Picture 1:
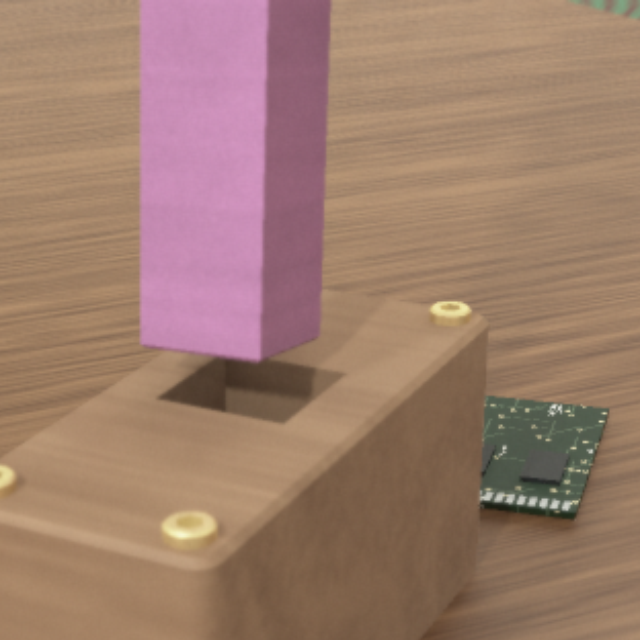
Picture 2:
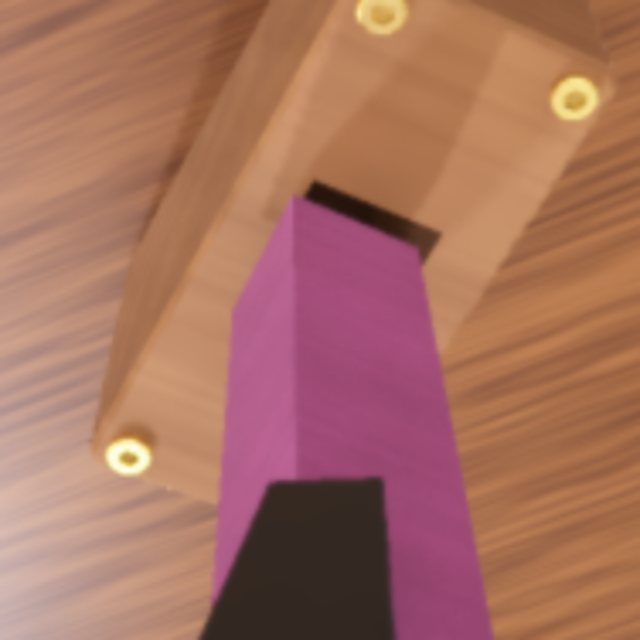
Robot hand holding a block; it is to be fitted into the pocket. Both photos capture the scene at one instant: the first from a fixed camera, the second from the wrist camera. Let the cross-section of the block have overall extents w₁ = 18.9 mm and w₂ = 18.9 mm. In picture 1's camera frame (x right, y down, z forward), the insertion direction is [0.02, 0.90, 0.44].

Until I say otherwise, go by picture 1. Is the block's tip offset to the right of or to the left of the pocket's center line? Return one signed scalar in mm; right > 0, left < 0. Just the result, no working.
-2.9
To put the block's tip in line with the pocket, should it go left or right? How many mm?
2.9 mm right
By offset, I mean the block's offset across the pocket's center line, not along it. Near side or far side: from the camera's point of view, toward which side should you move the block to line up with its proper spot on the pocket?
Near side
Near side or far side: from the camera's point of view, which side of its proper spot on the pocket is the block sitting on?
Far side
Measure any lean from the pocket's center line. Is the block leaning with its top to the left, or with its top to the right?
Top to the right
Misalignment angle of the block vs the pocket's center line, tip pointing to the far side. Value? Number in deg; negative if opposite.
-9
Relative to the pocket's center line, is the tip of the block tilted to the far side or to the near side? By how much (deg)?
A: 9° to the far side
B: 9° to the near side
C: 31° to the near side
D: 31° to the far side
B
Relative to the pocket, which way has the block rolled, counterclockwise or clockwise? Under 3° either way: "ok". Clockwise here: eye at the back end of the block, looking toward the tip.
ok
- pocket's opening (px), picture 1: (252,385)
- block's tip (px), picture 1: (231,343)
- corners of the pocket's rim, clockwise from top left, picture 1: (155,398), (224,351), (347,373), (283,424)
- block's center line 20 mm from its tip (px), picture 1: (233,202)
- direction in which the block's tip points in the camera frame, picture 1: [-0.01, 0.95, 0.30]
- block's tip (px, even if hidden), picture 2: (325,277)
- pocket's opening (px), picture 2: (346,261)
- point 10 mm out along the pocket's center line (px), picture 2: (346,305)
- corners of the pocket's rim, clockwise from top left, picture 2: (313,179), (443,233), (377,338), (250,288)
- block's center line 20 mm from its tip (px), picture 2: (329,353)
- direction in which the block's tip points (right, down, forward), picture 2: [-0.07, -0.25, 0.96]
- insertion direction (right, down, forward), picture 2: [-0.04, -0.40, 0.91]
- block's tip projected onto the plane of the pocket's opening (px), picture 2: (325,252)
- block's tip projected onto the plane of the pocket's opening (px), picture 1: (232,381)
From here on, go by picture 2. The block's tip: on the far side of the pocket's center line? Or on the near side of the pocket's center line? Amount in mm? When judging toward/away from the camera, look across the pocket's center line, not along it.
1.6 mm to the near side
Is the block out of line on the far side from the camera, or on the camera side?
On the camera side, 1.6 mm.
